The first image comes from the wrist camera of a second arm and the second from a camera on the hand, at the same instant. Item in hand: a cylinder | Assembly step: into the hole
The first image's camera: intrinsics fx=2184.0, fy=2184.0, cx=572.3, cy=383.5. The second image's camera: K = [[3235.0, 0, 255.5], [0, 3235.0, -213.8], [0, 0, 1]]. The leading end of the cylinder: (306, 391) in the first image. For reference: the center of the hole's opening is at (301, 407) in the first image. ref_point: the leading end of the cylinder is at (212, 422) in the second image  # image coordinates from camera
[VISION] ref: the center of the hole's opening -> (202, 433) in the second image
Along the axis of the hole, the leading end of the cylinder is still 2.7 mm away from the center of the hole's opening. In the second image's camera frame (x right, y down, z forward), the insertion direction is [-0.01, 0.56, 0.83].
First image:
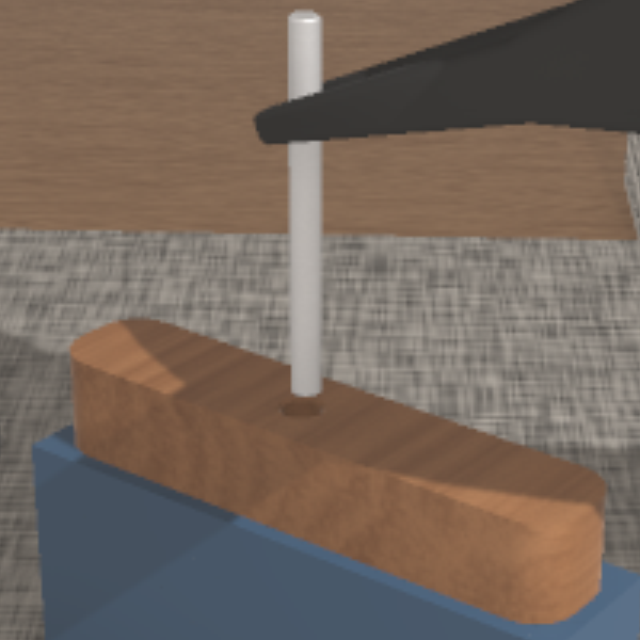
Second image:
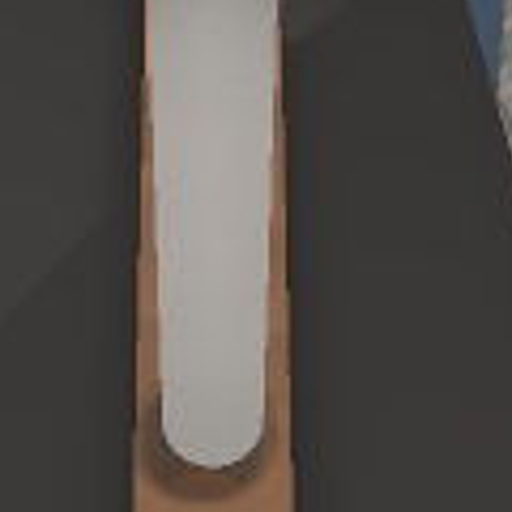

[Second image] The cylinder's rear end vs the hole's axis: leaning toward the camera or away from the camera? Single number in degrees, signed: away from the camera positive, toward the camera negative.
0
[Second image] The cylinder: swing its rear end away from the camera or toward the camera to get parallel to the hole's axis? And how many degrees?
0°
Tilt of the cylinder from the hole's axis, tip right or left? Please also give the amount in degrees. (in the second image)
0°
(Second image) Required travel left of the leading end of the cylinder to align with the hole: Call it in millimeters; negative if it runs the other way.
0.5
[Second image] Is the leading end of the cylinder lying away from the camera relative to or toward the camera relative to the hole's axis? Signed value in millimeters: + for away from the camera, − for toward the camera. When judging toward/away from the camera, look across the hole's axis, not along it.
-0.6
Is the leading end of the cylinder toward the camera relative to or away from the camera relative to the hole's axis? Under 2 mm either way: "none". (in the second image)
none
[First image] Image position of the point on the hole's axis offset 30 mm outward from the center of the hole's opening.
(300, 232)
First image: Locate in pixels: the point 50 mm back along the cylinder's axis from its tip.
(304, 91)
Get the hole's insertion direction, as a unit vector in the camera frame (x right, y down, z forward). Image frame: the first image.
[-0.05, 0.89, 0.45]
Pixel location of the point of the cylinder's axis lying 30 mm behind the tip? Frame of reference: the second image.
(212, 134)
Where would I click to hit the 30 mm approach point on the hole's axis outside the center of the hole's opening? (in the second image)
(200, 151)
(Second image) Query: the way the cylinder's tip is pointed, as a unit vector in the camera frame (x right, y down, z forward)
[-0.01, 0.56, 0.83]
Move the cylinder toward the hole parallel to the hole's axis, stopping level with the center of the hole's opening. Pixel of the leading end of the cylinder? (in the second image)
(212, 444)
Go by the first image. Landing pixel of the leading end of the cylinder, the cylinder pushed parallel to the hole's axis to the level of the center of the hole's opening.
(306, 406)
